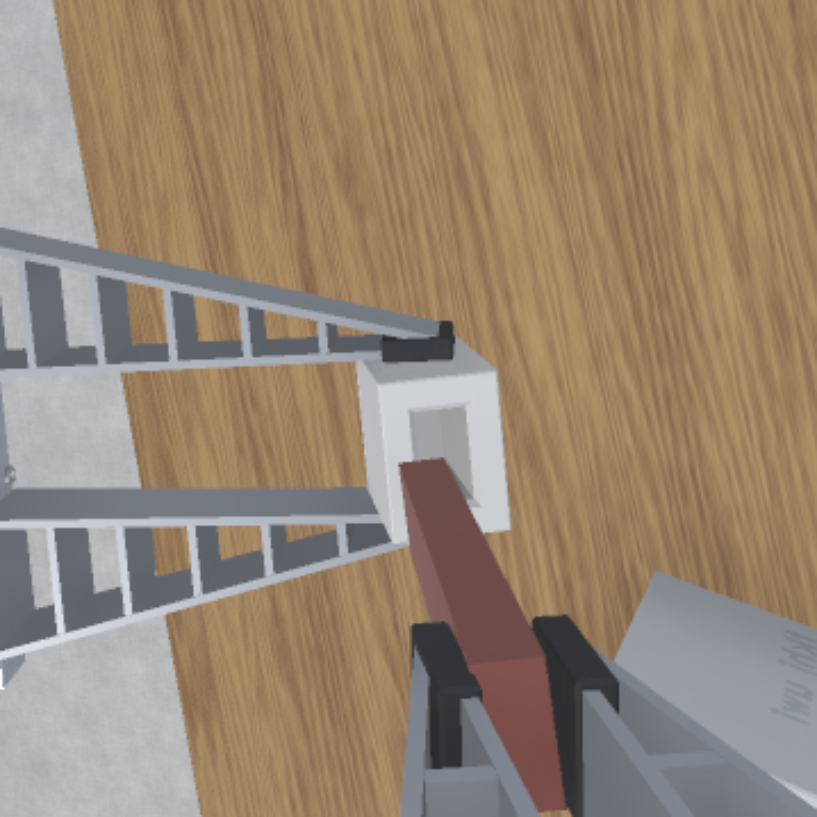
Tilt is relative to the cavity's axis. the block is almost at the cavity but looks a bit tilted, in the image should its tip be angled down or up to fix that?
its tip should be angled up.

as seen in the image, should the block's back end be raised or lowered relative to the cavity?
it should be lowered.

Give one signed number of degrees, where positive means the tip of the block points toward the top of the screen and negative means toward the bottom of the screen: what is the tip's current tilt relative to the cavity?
-3

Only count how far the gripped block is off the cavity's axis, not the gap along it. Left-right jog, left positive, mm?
-6.7 mm

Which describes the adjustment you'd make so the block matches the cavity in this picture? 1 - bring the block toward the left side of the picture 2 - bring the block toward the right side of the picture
2

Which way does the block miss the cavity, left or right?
left

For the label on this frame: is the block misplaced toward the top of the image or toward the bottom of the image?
Bottom

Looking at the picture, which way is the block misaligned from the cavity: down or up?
Down

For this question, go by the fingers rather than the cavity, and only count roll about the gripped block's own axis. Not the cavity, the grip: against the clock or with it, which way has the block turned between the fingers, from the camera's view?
against

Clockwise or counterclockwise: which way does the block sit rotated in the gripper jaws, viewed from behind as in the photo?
Counterclockwise

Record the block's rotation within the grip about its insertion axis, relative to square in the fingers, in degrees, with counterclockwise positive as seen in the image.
+6°

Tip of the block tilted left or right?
Right

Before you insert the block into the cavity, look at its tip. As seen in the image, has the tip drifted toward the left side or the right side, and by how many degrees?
The right side, 6 degrees

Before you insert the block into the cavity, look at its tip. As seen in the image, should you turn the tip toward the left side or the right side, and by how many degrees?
The left side, 6 degrees
